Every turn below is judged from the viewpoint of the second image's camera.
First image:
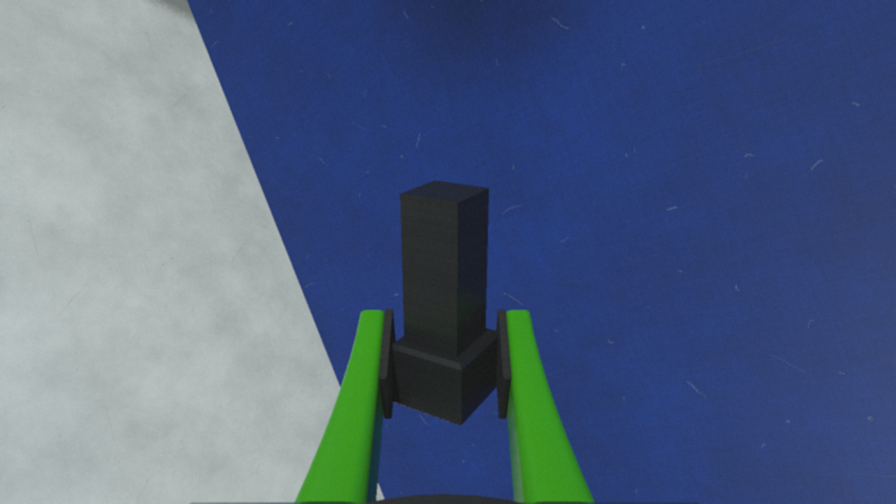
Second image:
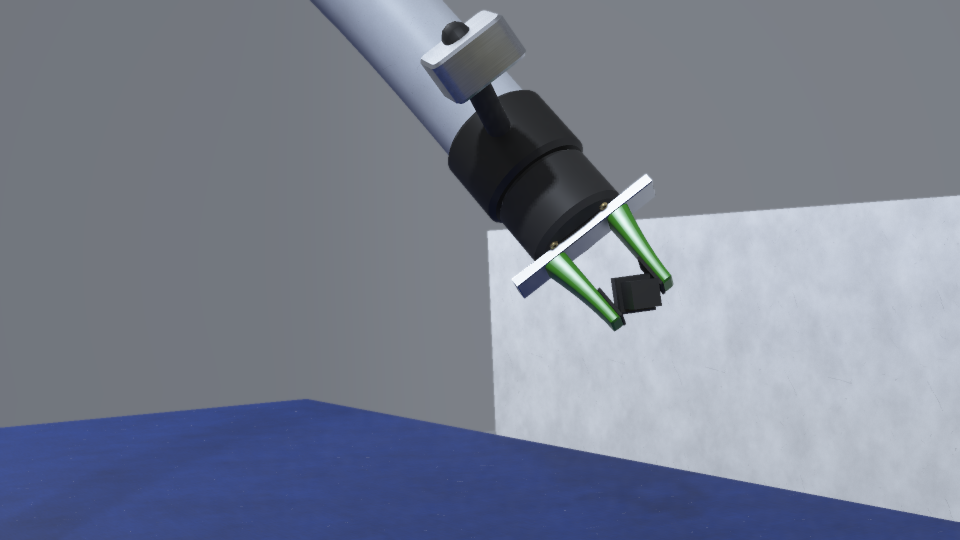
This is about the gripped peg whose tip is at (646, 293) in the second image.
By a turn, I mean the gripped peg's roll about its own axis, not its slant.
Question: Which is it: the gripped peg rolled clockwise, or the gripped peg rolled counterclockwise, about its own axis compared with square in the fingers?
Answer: Clockwise
